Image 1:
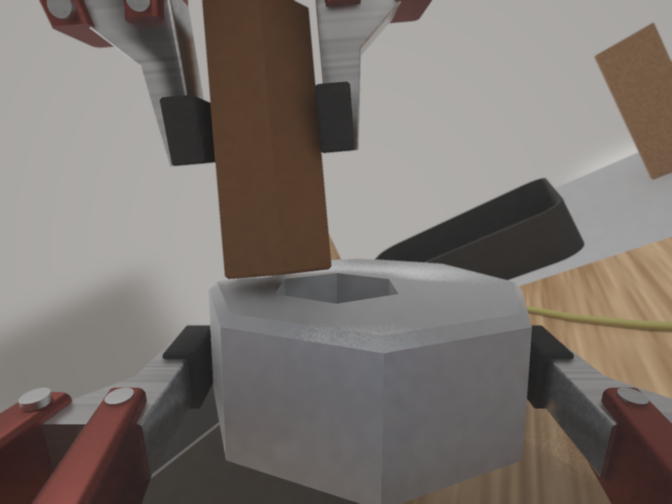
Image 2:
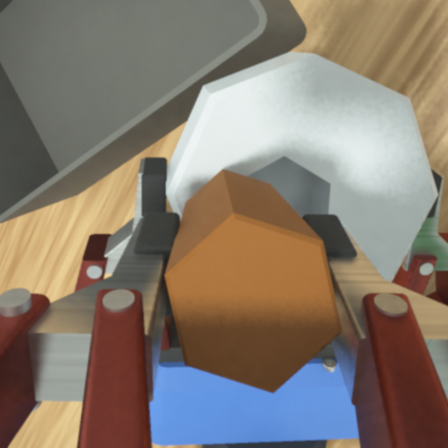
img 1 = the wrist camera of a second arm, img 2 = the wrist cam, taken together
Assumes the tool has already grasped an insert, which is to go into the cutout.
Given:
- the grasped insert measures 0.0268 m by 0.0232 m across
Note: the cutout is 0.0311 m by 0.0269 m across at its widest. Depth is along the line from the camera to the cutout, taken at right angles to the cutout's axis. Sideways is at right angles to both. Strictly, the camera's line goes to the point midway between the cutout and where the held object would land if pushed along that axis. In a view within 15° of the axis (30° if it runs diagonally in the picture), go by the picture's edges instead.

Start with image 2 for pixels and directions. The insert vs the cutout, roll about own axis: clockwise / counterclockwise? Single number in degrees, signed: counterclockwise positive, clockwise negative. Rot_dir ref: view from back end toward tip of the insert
14
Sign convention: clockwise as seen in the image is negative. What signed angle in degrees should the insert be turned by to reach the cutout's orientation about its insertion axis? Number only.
-14
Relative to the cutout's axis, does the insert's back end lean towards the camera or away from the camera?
Towards
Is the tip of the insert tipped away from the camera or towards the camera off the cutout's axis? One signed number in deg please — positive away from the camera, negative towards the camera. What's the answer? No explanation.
10
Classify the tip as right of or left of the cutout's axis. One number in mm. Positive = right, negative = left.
-12.5
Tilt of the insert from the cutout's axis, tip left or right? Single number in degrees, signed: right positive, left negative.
0
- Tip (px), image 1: (277, 273)
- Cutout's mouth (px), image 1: (336, 285)
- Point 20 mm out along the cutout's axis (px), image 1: (336, 201)
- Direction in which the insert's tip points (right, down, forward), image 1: [0.09, 1.00, -0.02]
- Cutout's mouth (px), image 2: (281, 210)
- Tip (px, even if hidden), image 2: (233, 216)
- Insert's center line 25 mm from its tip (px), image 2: (238, 240)
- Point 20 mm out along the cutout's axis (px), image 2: (300, 239)
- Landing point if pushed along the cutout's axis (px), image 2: (231, 212)
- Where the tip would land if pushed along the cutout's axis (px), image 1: (278, 286)
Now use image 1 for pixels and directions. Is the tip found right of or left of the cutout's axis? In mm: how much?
13.9 mm left
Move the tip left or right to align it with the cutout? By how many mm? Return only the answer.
13.9 mm right
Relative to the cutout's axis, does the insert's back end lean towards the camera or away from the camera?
Away
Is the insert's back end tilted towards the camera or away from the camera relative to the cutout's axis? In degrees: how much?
9° away
